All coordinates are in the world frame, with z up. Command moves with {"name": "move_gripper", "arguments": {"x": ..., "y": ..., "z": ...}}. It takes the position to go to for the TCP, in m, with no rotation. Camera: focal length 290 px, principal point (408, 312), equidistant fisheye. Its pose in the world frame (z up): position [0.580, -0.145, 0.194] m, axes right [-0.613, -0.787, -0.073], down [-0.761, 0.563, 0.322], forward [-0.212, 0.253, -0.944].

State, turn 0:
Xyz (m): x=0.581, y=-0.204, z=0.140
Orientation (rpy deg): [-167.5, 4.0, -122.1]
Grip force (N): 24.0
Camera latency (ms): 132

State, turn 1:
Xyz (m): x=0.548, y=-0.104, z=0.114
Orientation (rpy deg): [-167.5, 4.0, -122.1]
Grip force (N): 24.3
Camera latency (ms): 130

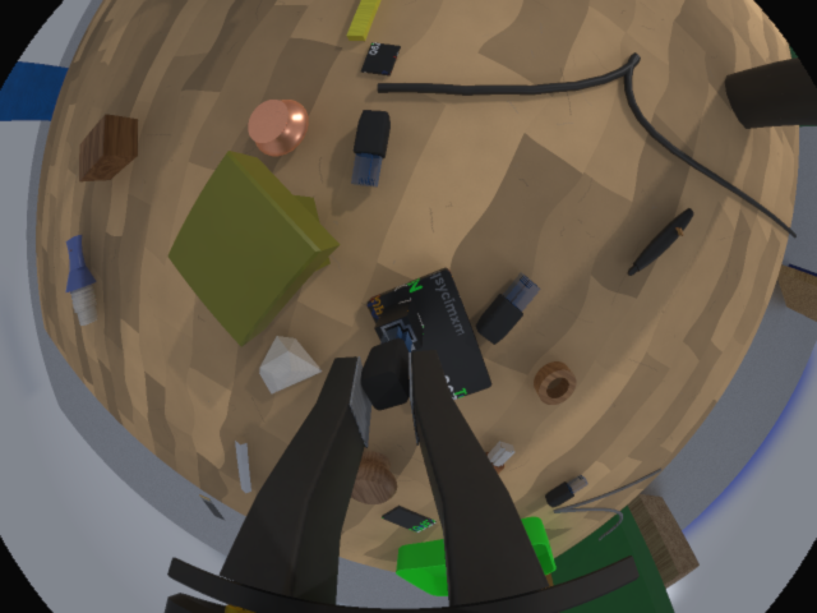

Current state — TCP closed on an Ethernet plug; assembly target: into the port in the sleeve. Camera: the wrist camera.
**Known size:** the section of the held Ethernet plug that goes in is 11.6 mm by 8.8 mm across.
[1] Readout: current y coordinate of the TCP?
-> -0.104 m
